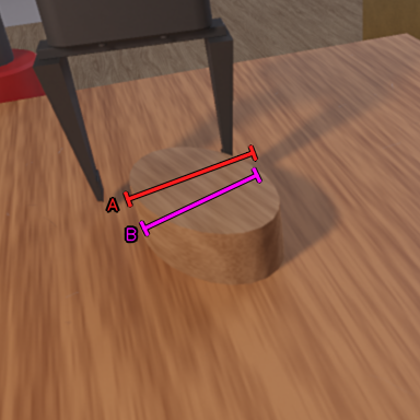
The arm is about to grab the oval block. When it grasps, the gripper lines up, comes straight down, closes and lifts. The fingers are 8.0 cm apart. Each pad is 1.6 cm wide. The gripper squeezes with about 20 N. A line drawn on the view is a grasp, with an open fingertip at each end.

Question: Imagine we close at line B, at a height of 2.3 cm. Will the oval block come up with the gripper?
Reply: Yes
